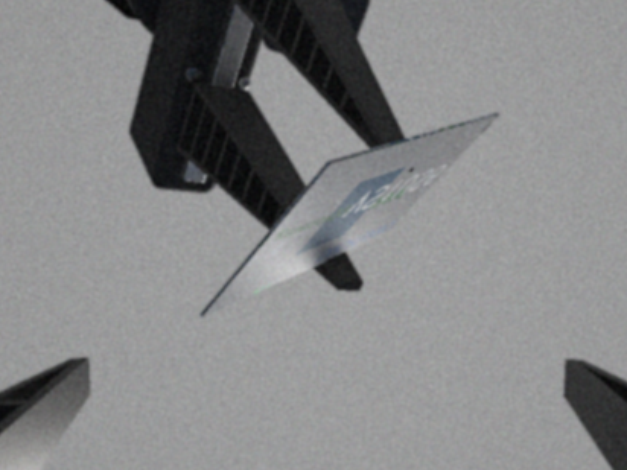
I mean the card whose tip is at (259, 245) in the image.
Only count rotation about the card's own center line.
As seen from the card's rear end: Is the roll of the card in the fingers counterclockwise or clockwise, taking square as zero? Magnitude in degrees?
Counterclockwise, 18°

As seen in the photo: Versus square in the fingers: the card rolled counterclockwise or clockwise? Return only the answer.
Clockwise

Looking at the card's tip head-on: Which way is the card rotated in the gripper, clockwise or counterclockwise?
Clockwise

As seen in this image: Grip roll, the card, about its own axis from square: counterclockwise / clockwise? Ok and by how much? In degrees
Clockwise, 18°
